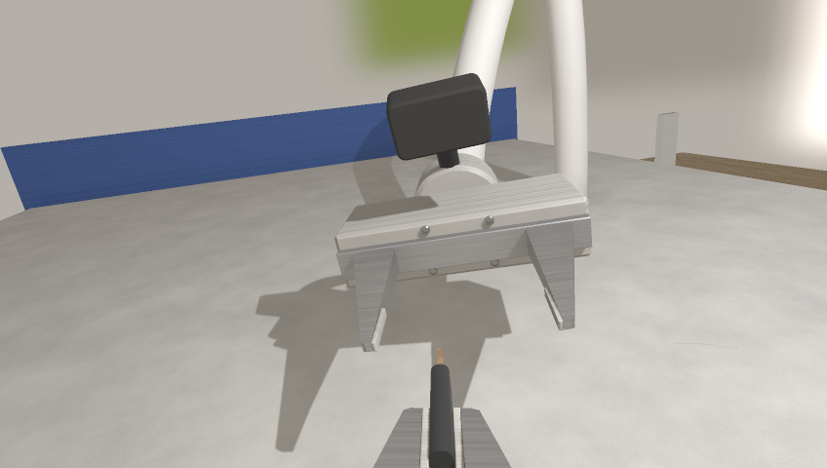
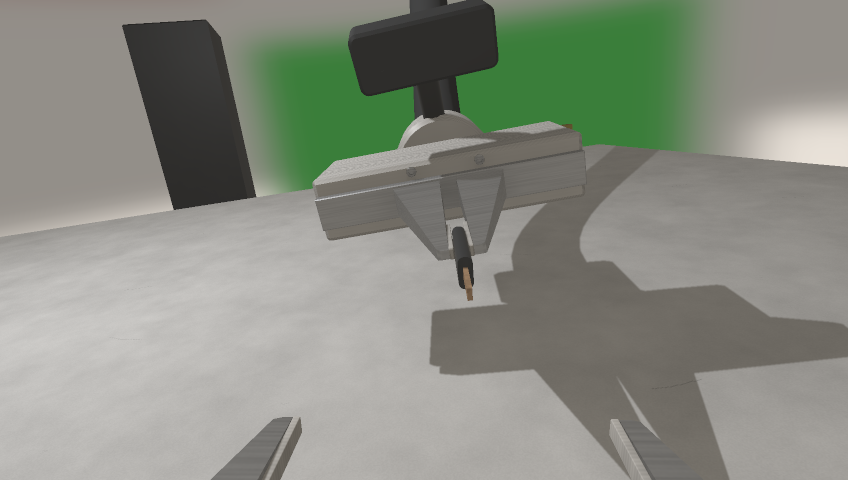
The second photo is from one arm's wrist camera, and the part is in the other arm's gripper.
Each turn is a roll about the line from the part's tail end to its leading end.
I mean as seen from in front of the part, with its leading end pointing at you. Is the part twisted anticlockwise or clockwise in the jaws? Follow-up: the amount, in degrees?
5 degrees clockwise
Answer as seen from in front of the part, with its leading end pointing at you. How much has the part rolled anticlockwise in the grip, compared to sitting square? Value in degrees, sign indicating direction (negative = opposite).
-5
